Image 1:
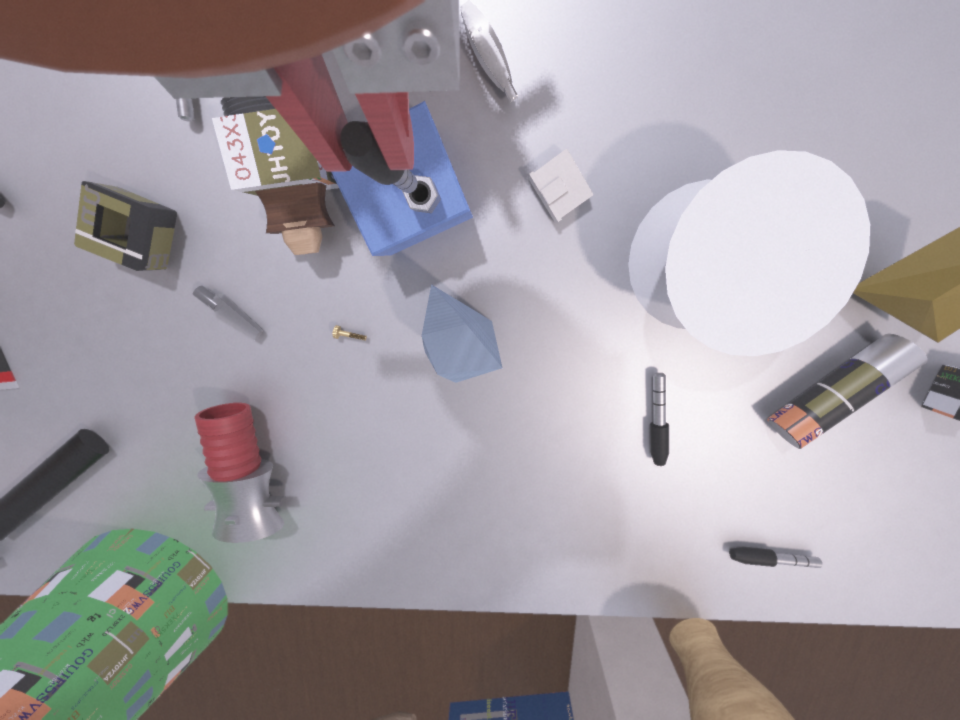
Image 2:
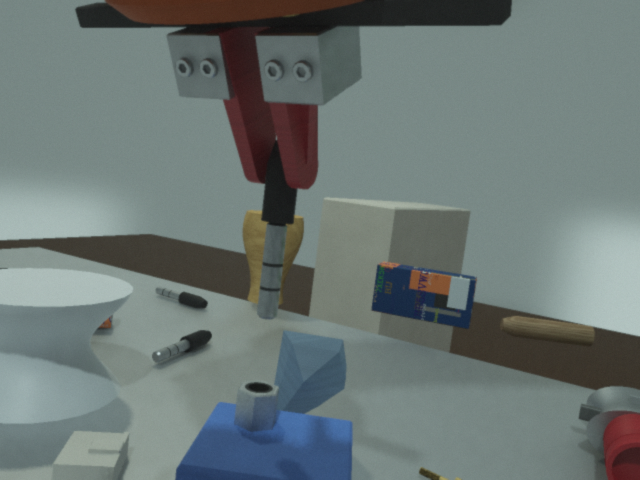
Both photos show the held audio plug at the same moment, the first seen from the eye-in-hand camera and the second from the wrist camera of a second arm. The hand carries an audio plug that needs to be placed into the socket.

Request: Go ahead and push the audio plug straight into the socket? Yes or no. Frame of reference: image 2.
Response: Yes. It's lined up and straight, so slide it straight in.
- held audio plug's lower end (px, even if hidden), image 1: (408, 183)
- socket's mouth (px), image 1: (419, 192)
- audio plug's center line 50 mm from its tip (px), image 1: (362, 144)
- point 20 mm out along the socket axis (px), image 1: (409, 184)
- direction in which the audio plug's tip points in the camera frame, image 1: [0.02, -0.28, 0.96]
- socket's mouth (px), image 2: (258, 387)
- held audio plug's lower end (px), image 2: (266, 317)
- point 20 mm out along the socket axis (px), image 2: (265, 326)
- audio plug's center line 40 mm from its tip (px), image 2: (281, 189)
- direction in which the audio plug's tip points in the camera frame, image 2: [-0.12, 0.99, 0.11]
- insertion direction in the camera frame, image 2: [-0.12, 0.99, 0.11]
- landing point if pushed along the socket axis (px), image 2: (258, 387)
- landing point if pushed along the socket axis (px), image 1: (419, 192)
